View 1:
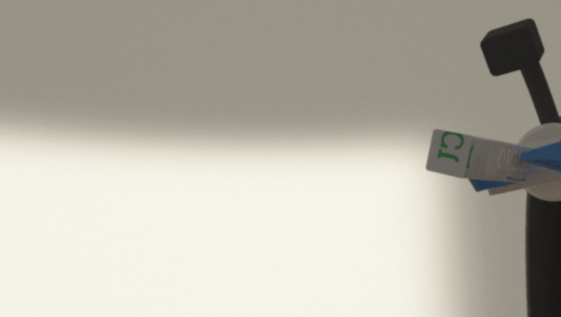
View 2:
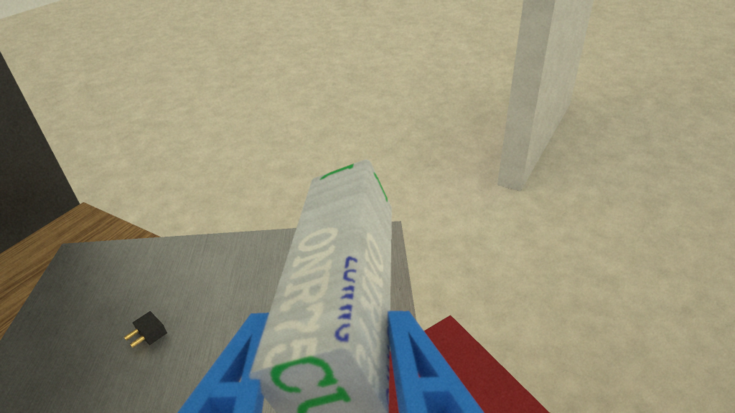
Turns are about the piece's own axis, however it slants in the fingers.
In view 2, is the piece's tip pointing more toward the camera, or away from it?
away

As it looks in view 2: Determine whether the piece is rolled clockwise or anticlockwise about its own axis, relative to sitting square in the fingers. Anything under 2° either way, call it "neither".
anticlockwise

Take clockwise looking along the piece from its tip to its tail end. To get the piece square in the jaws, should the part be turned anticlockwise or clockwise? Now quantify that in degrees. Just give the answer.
anticlockwise, 25°
